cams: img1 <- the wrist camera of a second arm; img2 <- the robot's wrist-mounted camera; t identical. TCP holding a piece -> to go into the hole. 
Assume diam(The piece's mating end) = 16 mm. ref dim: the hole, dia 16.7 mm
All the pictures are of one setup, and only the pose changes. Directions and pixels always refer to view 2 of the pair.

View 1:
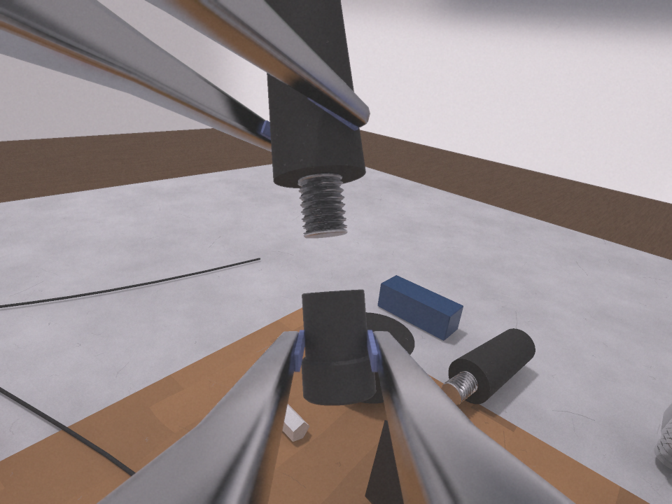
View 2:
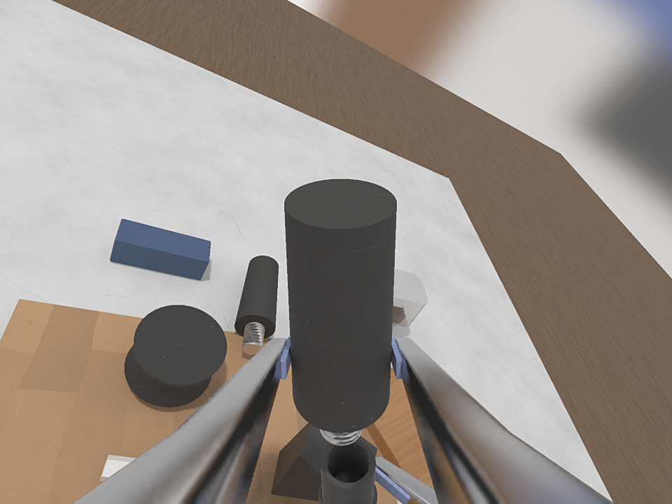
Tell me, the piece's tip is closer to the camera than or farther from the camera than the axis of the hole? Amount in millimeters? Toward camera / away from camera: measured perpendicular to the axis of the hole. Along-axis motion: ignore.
Farther, 0.4 mm
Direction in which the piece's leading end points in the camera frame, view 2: [0.01, 0.84, 0.54]
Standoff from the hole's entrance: 19.4 mm

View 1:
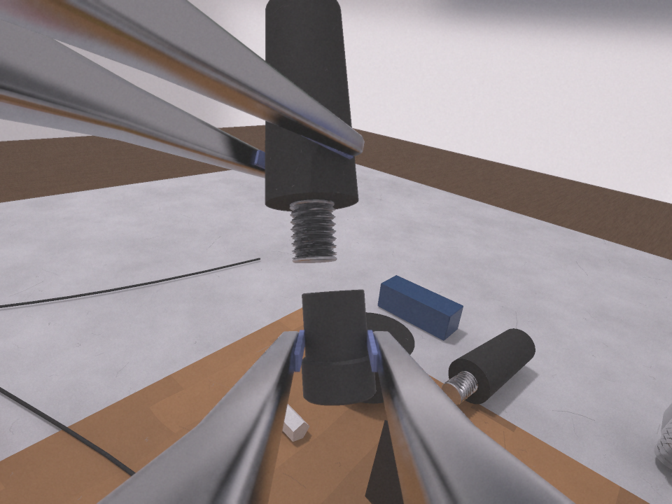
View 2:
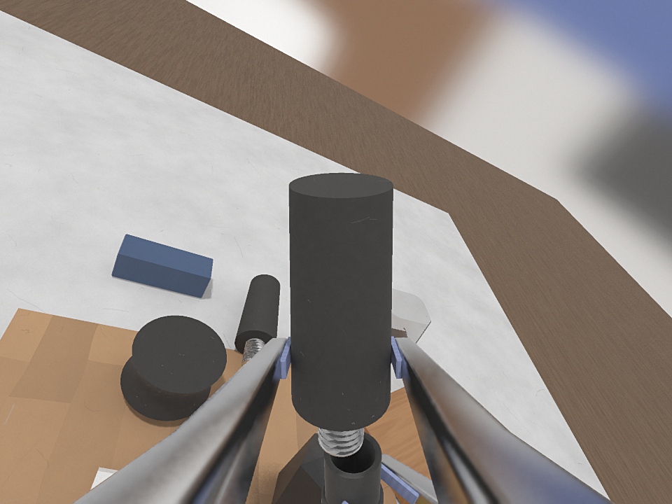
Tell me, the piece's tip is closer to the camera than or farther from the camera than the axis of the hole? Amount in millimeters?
Closer, 3.8 mm
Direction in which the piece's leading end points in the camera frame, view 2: [0.00, 0.92, 0.39]
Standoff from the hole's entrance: 10.6 mm

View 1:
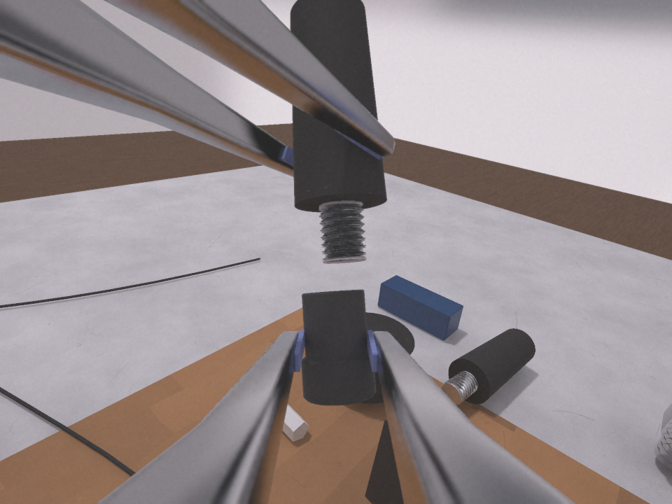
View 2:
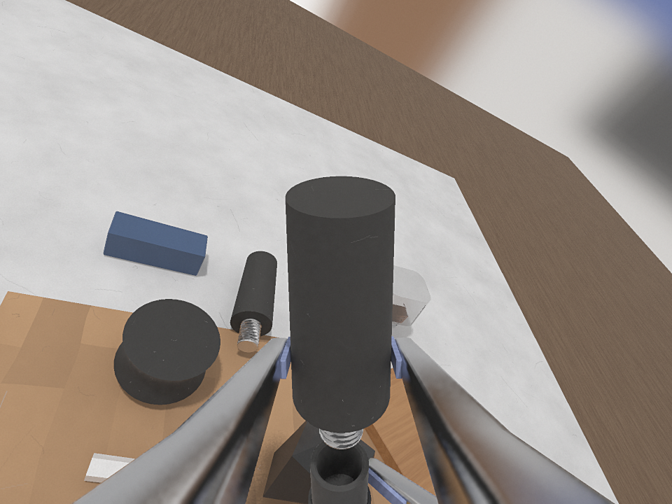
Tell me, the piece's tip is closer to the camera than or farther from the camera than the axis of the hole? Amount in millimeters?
Farther, 5.4 mm
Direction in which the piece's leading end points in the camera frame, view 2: [0.01, 0.87, 0.50]
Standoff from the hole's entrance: 9.9 mm
